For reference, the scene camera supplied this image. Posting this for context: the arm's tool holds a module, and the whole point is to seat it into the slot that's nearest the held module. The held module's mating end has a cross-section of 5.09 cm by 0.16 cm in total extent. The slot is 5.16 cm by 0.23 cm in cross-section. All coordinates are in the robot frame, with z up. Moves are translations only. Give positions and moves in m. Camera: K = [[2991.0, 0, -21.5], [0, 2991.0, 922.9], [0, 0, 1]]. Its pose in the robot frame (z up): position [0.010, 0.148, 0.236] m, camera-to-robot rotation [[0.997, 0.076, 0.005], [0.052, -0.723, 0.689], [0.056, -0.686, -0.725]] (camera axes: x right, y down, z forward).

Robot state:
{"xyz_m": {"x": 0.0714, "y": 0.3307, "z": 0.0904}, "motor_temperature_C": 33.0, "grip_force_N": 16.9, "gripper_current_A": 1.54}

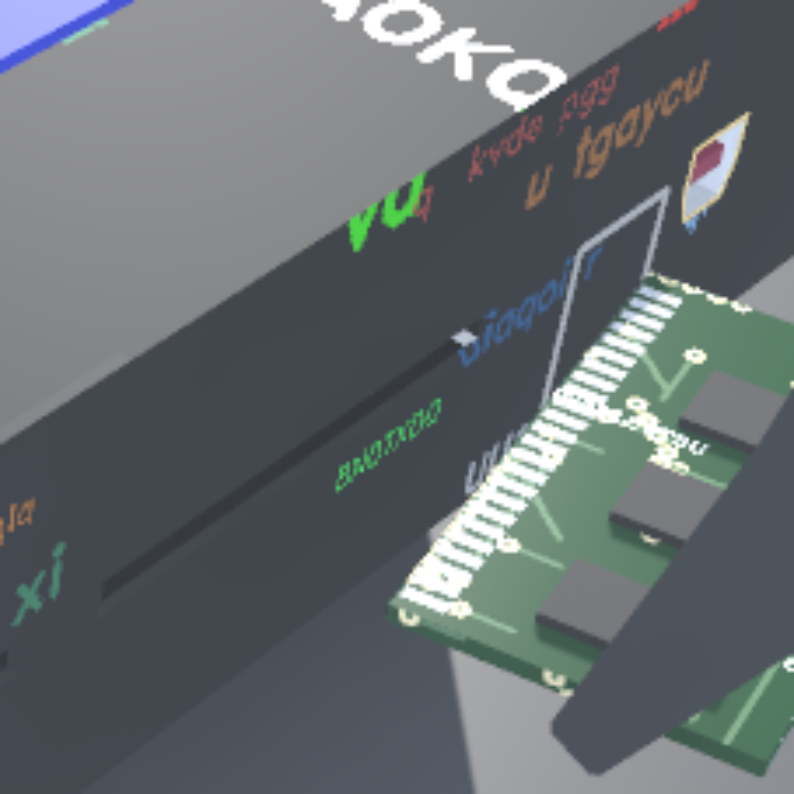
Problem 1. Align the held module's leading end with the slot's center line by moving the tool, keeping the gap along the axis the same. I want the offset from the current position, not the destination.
{"x": -0.0026, "y": -0.0031, "z": -0.0094}
